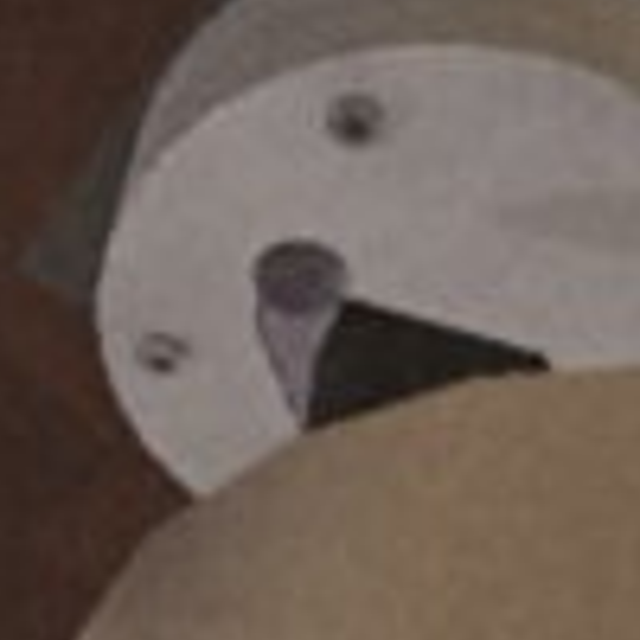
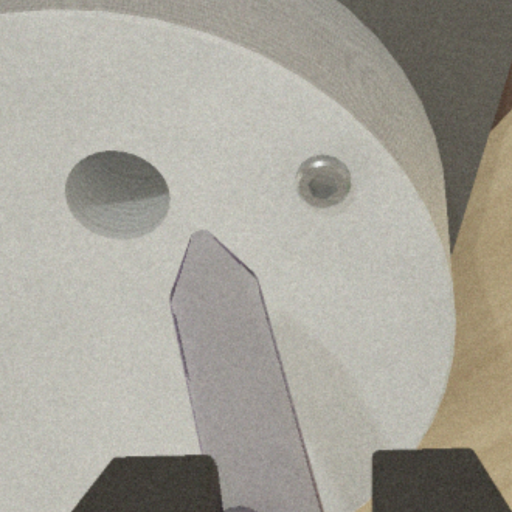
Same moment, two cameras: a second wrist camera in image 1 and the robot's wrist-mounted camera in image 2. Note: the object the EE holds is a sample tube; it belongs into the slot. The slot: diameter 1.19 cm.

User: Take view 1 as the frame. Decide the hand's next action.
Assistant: Swing the sample tube's tail end 16° left and 12° away from the camera, pivoting on its leading end. Move the sample tube 2.2 mm right and 12.8 mm away from the camera. Then guide it straight in.
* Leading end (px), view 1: [280, 280]
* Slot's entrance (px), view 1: [300, 279]
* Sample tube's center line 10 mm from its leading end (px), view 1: [302, 326]
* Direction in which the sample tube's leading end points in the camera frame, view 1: [-0.30, -0.50, 0.81]
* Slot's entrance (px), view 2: [117, 196]
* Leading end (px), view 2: [201, 237]
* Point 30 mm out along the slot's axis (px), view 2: [59, 363]
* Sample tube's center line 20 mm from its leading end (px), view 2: [239, 392]
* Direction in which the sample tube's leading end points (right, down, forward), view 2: [-0.29, -0.65, 0.70]
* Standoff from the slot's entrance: 16.9 mm
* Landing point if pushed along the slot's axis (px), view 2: [219, 154]
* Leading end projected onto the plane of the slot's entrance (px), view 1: [293, 188]
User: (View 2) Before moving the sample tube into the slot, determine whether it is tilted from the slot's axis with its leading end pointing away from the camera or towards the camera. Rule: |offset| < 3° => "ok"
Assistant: Towards
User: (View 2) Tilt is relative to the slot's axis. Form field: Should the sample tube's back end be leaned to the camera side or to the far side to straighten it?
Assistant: The back end should be leaned 7° to the camera side.
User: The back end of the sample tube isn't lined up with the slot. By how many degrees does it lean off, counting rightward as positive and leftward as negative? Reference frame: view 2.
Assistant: +19°
